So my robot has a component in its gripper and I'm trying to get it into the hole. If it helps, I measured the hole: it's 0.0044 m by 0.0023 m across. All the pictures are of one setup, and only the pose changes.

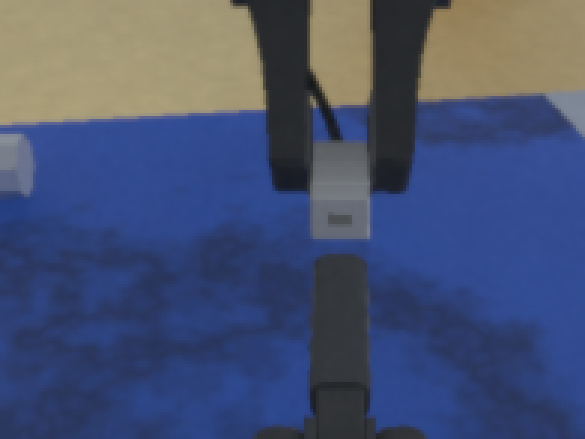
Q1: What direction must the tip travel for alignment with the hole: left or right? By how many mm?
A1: 0.0 mm
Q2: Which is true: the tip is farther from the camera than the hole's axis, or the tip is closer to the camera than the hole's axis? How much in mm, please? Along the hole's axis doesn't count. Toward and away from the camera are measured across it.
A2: farther, 1.2 mm
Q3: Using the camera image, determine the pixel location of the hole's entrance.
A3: x=340, y=219
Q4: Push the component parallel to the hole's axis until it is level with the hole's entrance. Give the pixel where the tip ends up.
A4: x=340, y=225

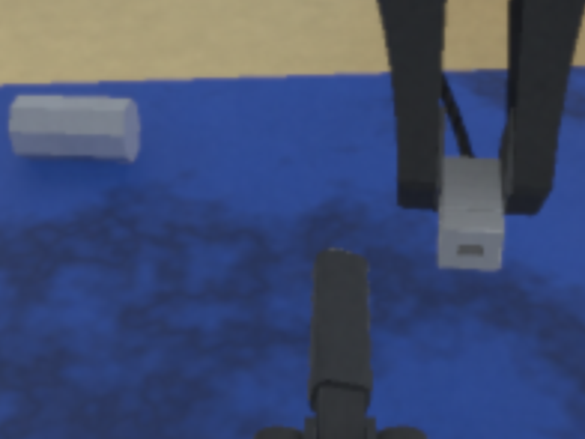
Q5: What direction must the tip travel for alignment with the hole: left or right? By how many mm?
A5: right, 22.4 mm
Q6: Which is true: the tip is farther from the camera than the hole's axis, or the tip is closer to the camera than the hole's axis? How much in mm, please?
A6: farther, 1.0 mm
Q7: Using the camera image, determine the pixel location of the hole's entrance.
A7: x=470, y=250
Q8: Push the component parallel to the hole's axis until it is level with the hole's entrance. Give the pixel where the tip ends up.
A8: x=341, y=245

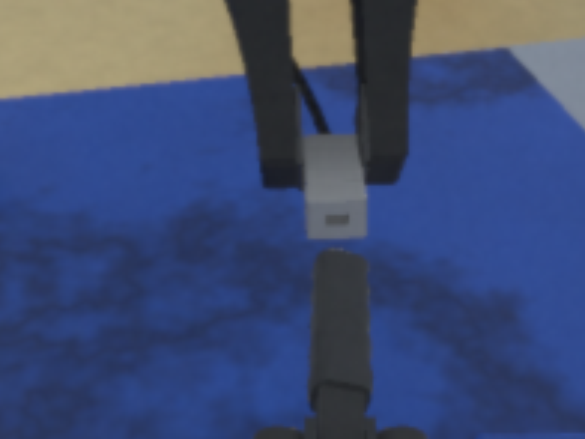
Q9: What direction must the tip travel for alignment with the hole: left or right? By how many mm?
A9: right, 0.2 mm
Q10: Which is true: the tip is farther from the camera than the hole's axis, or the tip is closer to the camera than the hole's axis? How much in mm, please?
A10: farther, 1.2 mm
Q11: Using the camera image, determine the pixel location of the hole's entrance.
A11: x=336, y=219
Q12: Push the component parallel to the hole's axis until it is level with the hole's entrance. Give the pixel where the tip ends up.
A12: x=336, y=225

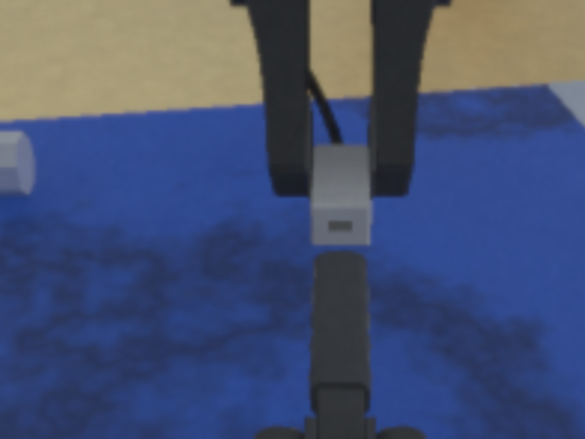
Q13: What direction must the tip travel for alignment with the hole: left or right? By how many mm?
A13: right, 0.1 mm
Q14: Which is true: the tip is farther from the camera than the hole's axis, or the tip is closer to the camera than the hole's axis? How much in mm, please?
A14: closer, 0.1 mm
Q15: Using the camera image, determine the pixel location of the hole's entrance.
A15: x=340, y=226
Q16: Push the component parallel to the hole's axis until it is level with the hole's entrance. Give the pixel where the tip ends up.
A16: x=340, y=225

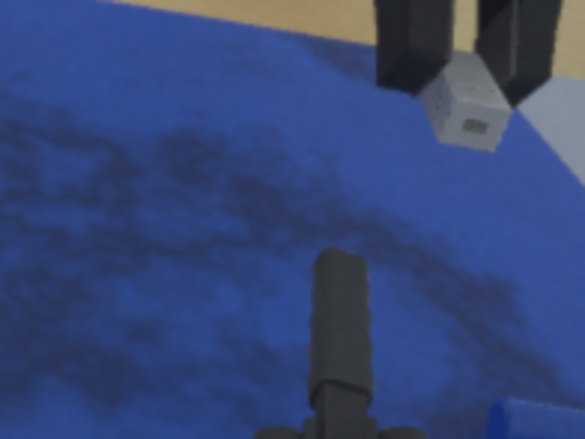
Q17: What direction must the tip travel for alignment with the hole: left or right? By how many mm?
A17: right, 29.1 mm
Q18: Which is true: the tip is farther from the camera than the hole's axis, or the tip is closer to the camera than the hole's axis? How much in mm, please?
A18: farther, 9.1 mm
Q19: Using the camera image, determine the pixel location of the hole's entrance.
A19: x=475, y=126
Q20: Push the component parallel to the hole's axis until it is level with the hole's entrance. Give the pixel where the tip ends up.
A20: x=333, y=223

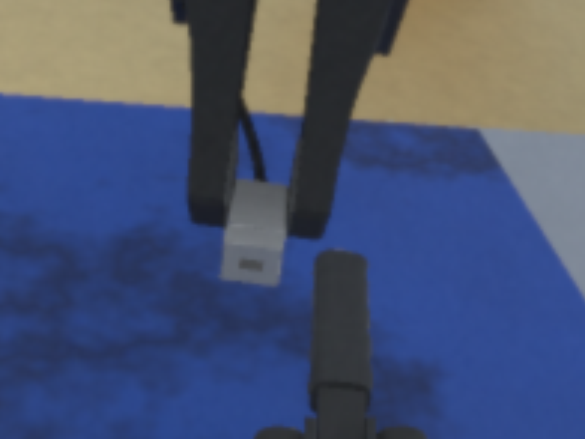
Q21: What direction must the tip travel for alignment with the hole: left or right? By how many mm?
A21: left, 15.7 mm
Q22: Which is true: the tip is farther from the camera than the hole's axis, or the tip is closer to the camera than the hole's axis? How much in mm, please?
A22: closer, 8.4 mm
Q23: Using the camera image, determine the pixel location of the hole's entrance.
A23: x=251, y=264
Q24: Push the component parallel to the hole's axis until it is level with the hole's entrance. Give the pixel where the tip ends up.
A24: x=340, y=233

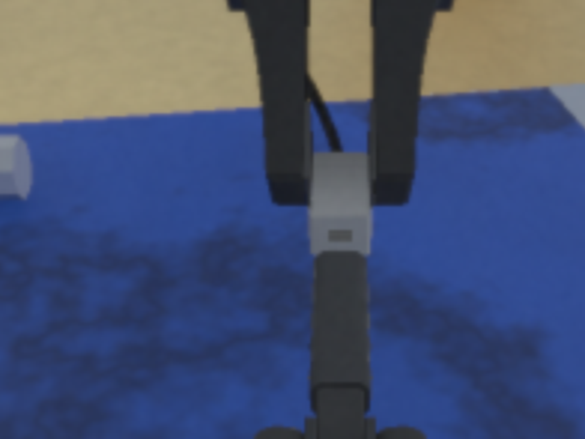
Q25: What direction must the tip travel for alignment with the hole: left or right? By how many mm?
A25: 0.0 mm
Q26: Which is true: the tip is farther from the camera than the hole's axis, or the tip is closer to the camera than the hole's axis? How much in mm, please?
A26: 0.0 mm
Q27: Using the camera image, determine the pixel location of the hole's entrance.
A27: x=340, y=235
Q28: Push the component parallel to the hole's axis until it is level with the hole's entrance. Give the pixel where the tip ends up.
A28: x=340, y=235

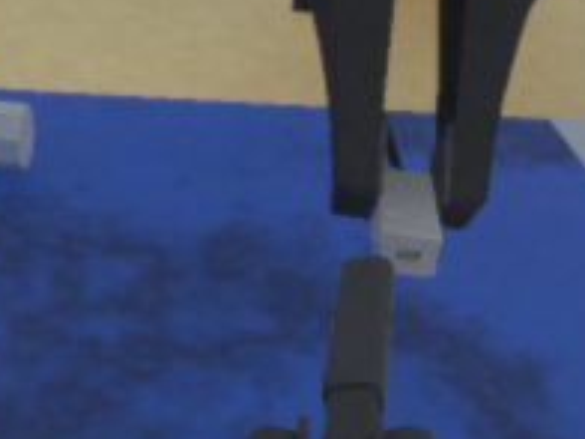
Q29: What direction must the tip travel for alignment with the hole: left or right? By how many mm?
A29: right, 6.7 mm
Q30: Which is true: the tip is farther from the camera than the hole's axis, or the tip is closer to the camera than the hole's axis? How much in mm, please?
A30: closer, 1.6 mm
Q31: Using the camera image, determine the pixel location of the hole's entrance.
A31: x=407, y=255
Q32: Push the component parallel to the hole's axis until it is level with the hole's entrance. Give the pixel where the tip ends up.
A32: x=369, y=250
